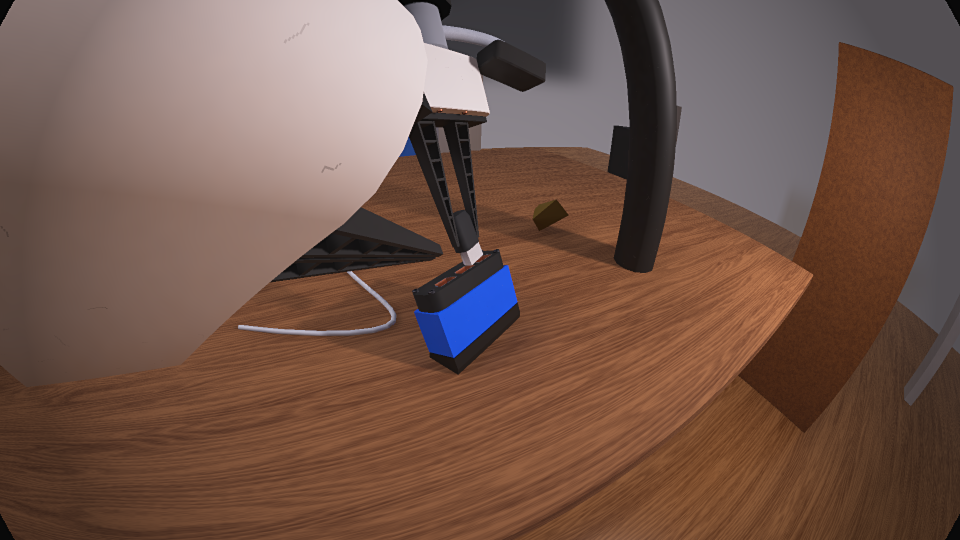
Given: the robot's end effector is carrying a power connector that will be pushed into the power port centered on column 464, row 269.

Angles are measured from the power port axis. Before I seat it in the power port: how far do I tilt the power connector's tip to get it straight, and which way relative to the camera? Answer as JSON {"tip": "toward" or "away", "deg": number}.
{"tip": "toward", "deg": 5}

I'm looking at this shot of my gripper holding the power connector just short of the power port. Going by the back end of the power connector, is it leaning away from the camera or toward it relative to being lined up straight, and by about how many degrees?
Toward the camera, 5°

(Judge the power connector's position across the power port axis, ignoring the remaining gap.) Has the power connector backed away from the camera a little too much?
No

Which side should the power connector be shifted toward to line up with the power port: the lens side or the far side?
the far side

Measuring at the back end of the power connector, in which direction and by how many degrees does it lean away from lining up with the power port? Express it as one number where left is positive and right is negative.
+5°

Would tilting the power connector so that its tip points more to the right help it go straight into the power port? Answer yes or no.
no

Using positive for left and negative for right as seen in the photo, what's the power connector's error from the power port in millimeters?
-10 mm
